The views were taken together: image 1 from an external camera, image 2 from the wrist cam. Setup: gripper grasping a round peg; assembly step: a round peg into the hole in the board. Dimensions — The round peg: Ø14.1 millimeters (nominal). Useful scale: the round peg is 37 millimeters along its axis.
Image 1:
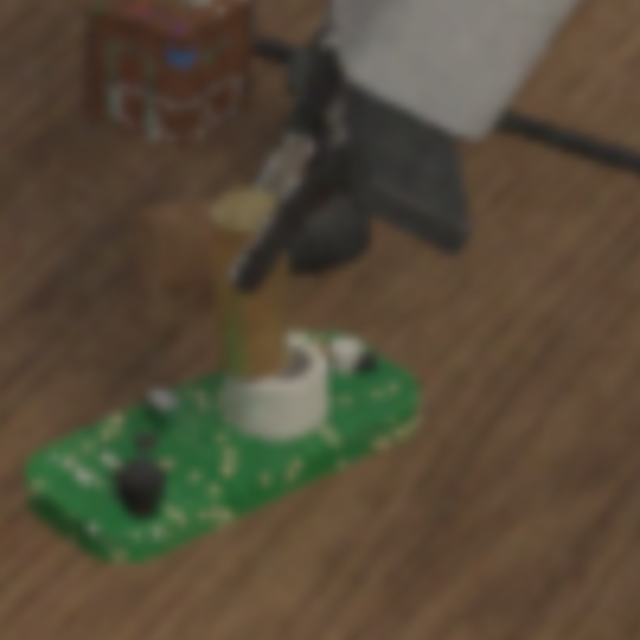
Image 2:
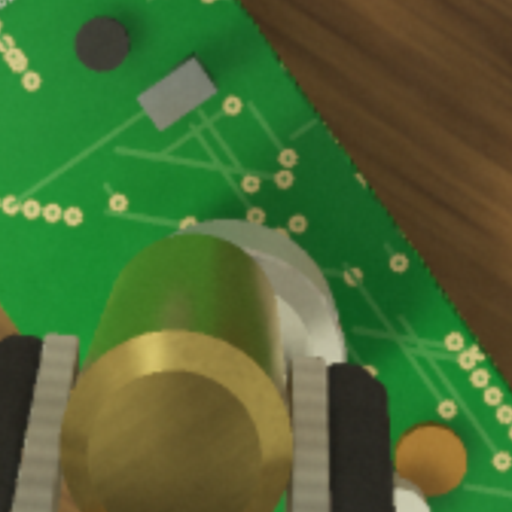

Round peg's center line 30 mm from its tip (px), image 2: [178, 423]
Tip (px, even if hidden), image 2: [193, 313]
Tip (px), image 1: [253, 367]
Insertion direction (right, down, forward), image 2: [0.02, -0.06, 1.00]
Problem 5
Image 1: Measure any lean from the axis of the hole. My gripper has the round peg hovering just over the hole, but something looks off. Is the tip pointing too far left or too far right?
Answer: Too far right.
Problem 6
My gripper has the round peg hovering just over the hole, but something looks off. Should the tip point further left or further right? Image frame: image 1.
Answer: Further left.
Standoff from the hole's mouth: 0.4 mm
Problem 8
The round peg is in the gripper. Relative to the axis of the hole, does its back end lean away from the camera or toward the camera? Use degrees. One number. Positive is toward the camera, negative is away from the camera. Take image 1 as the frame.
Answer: 1
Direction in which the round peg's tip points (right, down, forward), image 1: [0.06, 0.90, 0.44]
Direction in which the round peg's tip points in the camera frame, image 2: [0.04, -0.01, 1.00]
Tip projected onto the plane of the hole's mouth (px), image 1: [253, 369]
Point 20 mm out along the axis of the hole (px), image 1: [277, 271]
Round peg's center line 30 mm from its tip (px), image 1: [249, 233]
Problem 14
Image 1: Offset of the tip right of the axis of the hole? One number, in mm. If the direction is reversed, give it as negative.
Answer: -4.1
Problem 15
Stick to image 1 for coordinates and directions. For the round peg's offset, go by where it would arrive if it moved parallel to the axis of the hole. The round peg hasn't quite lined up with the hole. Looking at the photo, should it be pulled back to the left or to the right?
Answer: It should be pulled back to the right.
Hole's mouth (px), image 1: [275, 361]
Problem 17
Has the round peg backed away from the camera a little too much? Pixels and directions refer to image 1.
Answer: No
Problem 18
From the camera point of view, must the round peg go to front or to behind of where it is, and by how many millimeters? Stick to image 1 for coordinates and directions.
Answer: To behind, 3.3 mm
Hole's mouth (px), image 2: [227, 365]
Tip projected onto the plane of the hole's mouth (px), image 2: [193, 312]
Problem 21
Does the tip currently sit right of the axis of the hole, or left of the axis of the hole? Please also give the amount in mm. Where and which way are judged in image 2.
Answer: Left, 2.9 mm
